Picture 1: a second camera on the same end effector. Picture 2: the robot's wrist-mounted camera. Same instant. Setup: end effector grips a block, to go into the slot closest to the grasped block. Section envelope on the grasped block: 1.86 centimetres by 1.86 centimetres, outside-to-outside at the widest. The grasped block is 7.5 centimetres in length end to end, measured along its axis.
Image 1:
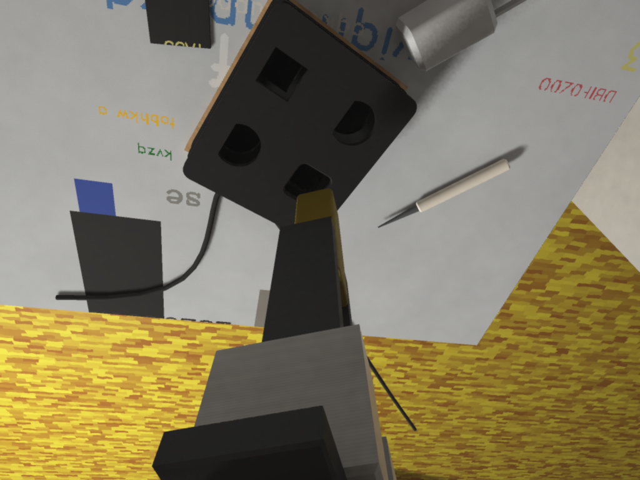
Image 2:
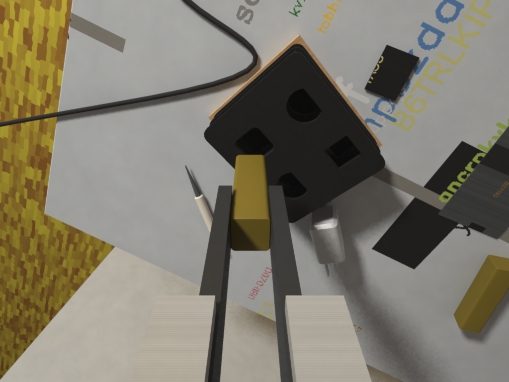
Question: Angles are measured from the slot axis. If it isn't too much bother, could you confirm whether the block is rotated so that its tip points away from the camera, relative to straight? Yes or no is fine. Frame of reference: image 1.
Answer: Yes

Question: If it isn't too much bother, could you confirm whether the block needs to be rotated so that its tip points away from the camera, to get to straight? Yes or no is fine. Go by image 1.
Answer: No

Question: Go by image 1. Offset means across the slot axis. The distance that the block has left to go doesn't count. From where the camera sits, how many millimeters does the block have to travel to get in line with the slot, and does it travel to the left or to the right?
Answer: 3.3 mm, to the left

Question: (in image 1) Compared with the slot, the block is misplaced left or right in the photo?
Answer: Right

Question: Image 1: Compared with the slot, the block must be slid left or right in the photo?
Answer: Left

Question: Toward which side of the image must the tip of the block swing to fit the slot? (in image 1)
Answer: Left
